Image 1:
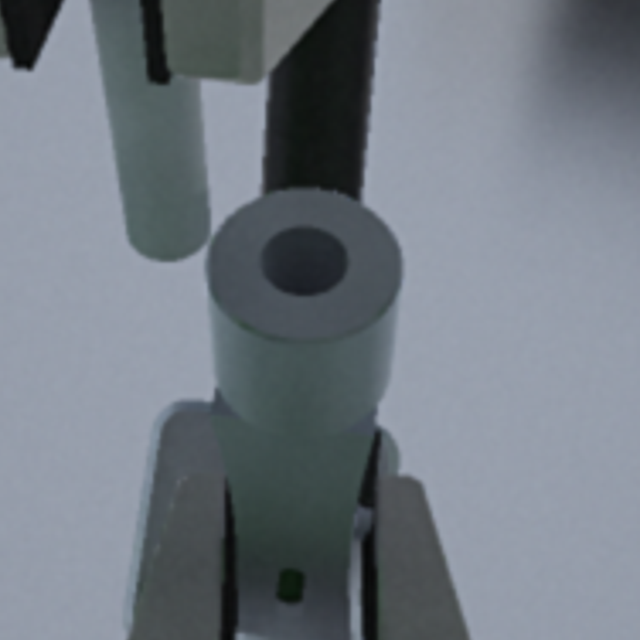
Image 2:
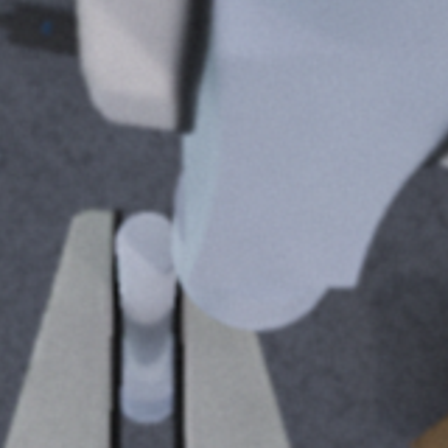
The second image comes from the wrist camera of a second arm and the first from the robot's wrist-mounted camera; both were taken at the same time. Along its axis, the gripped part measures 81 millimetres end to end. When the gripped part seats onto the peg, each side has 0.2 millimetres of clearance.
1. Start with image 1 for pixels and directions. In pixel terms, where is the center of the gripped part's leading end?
(304, 260)
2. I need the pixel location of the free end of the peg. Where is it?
(169, 228)
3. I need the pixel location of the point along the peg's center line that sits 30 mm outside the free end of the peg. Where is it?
(198, 469)
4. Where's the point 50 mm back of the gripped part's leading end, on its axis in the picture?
(299, 588)
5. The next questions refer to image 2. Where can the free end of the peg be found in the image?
(147, 243)
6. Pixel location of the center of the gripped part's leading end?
(252, 248)
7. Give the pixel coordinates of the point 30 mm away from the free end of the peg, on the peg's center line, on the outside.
(148, 109)
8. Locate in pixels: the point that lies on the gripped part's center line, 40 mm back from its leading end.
(328, 31)
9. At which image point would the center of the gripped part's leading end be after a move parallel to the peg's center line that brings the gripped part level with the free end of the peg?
(249, 257)
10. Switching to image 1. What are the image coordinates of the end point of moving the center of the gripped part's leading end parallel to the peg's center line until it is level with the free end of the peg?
(304, 230)
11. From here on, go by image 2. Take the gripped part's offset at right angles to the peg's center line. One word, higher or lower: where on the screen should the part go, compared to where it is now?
higher
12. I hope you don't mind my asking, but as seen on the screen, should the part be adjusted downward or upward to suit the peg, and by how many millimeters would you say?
Upward, 1.2 mm
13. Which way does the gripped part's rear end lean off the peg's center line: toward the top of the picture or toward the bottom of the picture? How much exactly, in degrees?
0°
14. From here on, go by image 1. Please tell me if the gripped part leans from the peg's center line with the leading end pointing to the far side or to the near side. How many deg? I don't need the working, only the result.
0°
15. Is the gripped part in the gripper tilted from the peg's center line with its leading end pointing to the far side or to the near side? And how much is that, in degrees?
0°
